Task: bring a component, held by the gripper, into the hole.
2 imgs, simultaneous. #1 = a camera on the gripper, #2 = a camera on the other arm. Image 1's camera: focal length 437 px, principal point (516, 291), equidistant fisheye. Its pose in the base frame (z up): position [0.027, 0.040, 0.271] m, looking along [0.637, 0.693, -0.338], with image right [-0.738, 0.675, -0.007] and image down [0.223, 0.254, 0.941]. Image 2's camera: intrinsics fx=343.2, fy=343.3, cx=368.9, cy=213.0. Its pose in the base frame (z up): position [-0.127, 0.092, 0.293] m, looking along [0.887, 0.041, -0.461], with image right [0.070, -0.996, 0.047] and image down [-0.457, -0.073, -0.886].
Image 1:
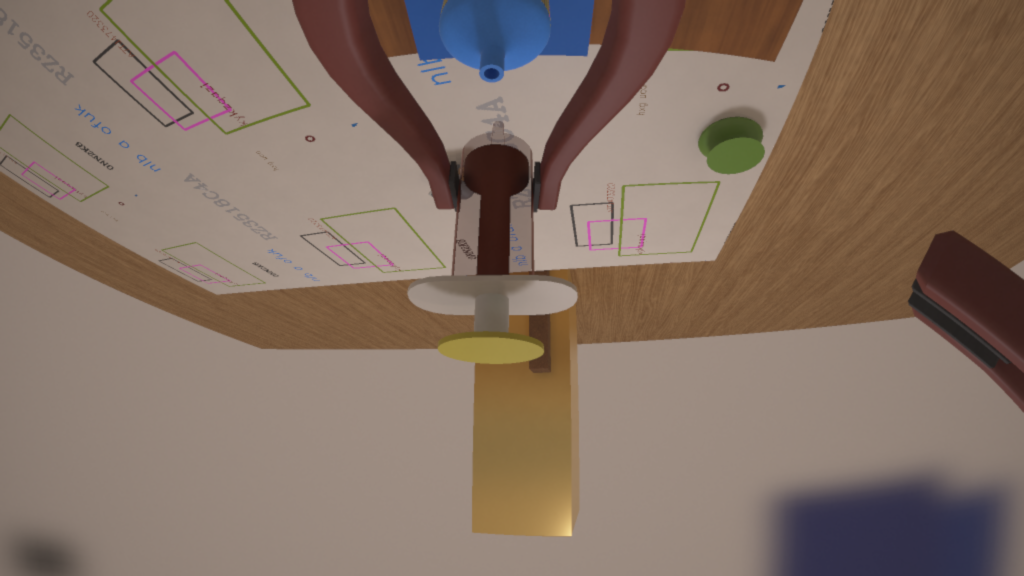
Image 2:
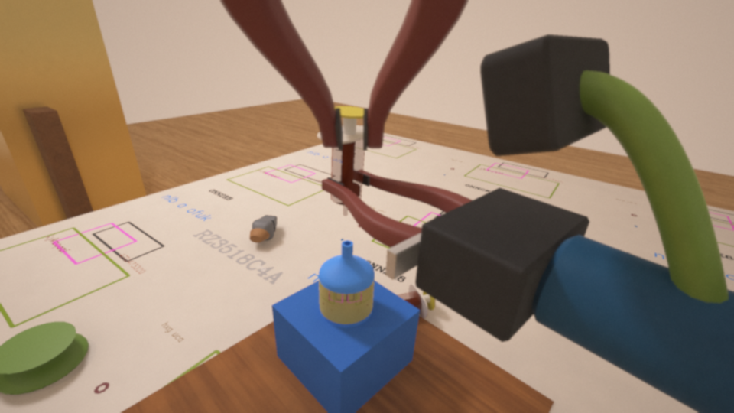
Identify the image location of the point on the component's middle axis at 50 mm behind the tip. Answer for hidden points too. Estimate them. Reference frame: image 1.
(493, 249)
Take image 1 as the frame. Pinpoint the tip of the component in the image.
(498, 124)
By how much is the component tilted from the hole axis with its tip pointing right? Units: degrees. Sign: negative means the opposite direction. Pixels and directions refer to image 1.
0
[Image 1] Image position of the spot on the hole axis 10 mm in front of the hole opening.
(490, 90)
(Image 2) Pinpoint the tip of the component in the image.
(345, 214)
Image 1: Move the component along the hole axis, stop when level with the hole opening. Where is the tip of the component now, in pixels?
(500, 72)
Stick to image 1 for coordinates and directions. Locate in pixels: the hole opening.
(491, 73)
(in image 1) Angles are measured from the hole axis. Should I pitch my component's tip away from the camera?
No.
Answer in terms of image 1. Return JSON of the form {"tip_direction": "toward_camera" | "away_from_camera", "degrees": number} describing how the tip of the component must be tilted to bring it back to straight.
{"tip_direction": "toward_camera", "degrees": 3}
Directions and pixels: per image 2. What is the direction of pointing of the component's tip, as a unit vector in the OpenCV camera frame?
[-0.08, 0.87, 0.49]
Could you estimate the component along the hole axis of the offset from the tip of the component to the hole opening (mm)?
28.4 mm
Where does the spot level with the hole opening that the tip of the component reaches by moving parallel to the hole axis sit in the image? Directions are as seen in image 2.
(344, 245)
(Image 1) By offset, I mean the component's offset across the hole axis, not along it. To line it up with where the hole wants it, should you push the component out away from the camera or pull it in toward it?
Push out
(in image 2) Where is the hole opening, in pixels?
(347, 243)
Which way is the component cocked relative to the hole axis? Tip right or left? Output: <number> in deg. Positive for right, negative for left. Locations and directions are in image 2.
-2
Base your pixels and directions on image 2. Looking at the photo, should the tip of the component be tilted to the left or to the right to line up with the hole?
To the right.
